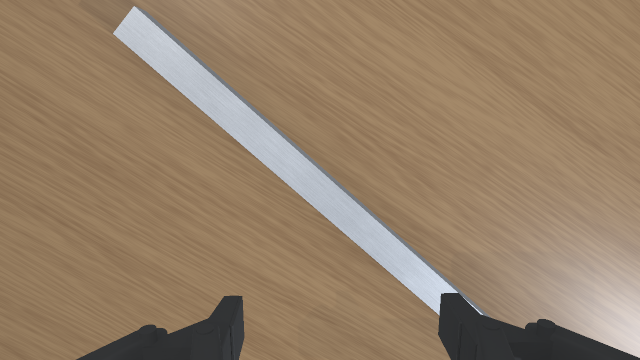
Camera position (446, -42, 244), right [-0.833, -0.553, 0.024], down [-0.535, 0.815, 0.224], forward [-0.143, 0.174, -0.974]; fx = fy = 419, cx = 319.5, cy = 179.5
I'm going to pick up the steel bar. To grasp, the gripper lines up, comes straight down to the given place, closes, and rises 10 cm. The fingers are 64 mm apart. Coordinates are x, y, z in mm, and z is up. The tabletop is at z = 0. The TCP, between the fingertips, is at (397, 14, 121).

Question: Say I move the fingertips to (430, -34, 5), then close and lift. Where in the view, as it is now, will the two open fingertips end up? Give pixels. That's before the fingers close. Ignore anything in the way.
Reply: (269, 111) and (382, 111)

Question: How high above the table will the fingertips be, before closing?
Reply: 5 mm

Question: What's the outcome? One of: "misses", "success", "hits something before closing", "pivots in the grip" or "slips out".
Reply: hits something before closing
